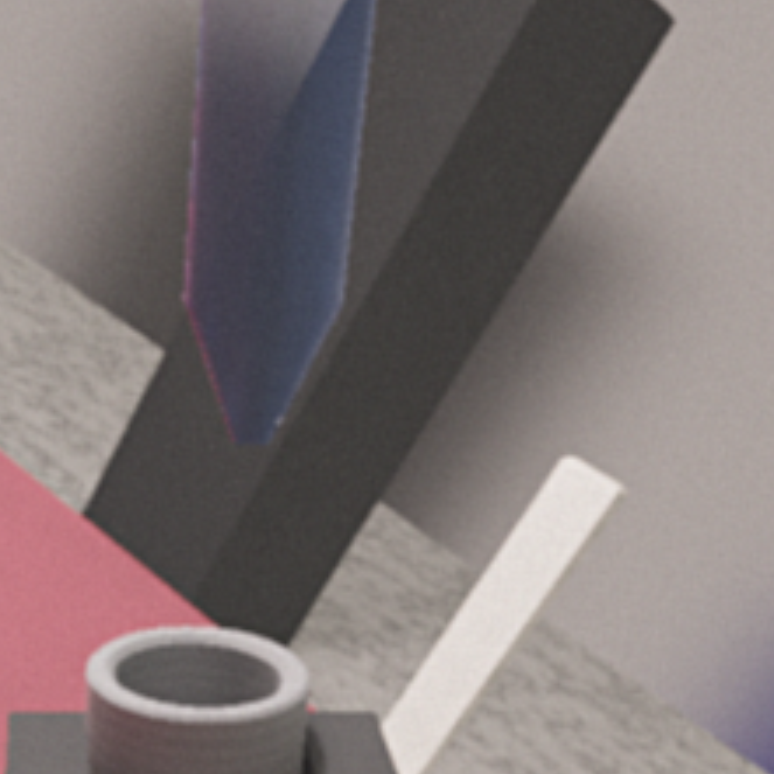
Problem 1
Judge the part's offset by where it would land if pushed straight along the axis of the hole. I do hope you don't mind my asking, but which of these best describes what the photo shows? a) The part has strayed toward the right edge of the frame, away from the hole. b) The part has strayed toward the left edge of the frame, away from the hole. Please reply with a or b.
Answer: a
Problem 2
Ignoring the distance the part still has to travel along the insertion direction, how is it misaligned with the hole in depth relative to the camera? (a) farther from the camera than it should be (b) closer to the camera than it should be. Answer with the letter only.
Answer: b
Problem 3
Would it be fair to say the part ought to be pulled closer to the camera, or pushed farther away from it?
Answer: pushed
